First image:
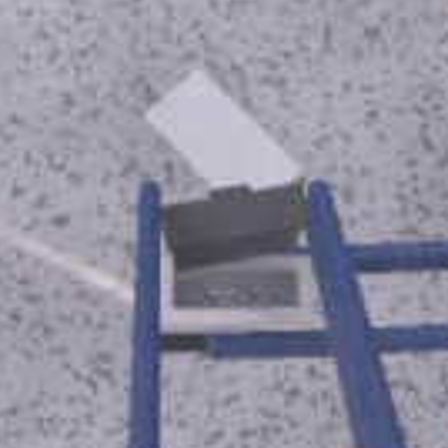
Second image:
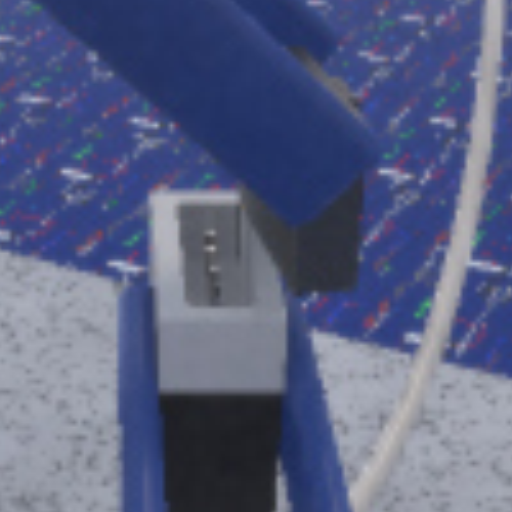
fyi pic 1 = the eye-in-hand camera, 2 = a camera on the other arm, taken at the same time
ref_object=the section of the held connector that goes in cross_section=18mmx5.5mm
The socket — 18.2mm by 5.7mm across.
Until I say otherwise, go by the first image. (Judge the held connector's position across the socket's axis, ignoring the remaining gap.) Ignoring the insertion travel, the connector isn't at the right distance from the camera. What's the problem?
It's too far from the camera.
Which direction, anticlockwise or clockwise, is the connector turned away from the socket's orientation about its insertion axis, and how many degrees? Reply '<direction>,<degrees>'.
anticlockwise,9.9
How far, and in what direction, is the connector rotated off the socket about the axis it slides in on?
9.9 degrees counterclockwise
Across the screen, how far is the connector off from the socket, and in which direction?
2.2 mm to the left
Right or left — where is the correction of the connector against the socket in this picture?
Right
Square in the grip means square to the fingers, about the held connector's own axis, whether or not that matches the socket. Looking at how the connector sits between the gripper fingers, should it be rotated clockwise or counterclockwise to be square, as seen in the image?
Clockwise
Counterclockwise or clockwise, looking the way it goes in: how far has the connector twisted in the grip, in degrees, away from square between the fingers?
counterclockwise, 9.9 degrees
